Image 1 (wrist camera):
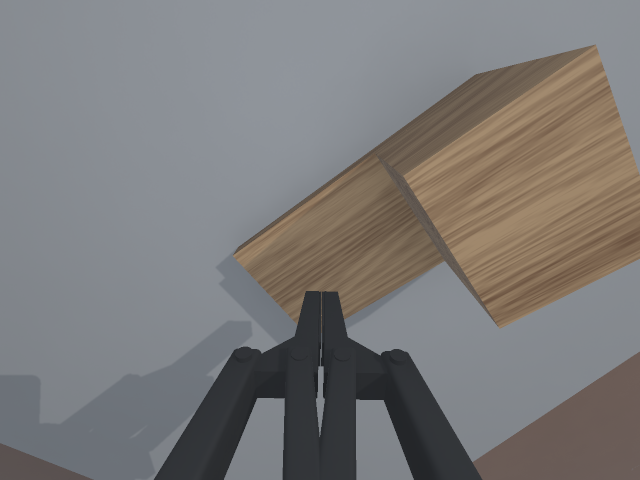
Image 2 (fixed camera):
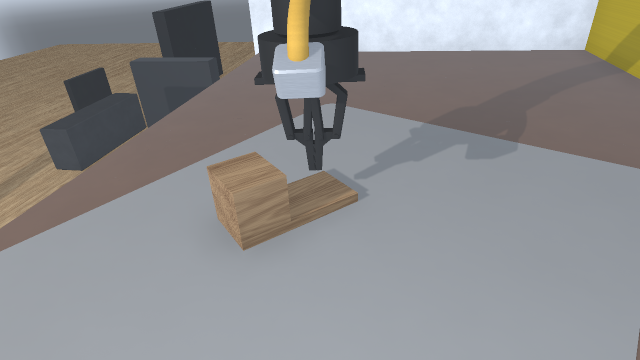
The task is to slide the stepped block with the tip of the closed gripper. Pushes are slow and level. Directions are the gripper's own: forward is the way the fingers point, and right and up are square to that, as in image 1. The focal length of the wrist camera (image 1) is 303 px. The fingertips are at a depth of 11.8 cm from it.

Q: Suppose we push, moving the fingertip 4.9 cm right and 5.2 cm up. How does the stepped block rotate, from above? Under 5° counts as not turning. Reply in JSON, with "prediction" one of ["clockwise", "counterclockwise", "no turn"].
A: {"prediction": "clockwise"}
